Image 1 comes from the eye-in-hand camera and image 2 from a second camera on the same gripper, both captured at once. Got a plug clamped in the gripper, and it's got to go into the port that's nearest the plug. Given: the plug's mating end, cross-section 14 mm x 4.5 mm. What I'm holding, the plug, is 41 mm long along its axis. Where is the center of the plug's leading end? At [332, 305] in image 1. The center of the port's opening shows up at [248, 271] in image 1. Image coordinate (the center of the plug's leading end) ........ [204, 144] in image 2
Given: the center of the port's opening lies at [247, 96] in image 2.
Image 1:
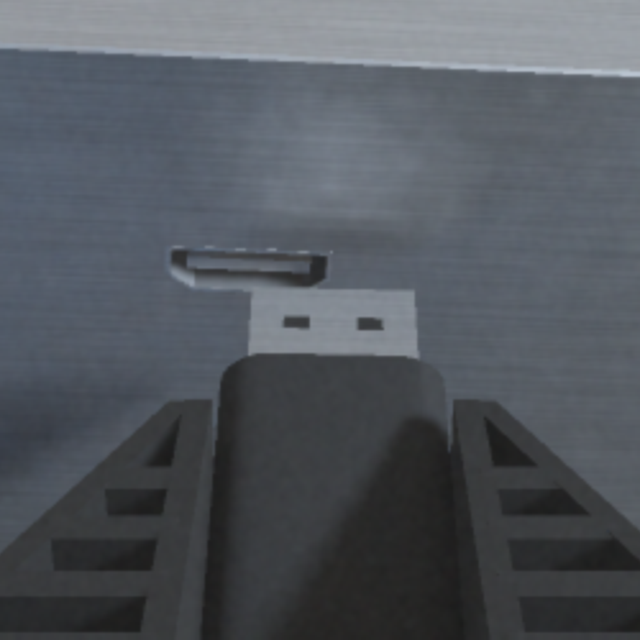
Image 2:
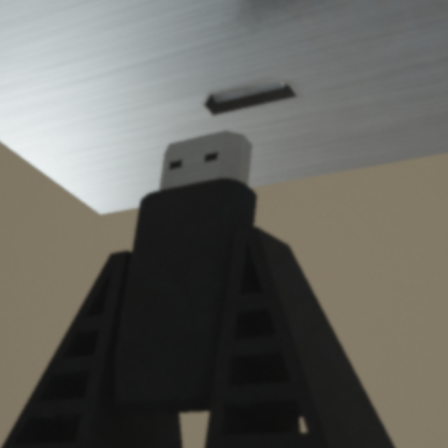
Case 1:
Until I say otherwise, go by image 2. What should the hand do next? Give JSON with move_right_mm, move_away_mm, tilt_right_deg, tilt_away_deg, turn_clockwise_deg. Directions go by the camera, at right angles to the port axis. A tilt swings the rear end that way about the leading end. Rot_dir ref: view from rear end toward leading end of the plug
{"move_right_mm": 5.4, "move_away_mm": -5.5, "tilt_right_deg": 0, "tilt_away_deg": 0, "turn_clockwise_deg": 1}
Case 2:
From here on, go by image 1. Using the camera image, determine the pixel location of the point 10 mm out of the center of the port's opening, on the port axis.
[243, 353]
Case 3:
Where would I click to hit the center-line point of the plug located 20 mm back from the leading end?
[332, 493]
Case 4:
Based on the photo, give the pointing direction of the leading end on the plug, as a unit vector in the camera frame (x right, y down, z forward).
[0.00, -0.58, 0.81]
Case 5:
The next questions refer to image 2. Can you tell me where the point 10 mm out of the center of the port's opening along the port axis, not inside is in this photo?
[240, 155]
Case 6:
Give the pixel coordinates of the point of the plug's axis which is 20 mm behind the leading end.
[189, 265]
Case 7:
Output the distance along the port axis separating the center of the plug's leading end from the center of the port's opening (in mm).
5.5
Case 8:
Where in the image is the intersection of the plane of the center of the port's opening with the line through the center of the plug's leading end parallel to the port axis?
[208, 113]
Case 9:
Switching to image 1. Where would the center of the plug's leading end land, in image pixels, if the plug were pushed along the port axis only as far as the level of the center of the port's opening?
[332, 261]
